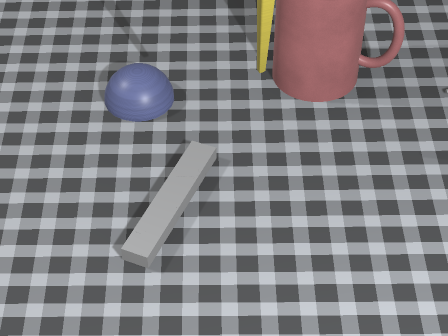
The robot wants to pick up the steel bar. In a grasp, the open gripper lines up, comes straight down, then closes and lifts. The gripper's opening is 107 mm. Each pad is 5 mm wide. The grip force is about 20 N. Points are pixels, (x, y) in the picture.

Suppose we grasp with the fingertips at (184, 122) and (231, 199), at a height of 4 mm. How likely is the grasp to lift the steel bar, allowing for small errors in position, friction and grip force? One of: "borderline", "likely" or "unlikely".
unlikely
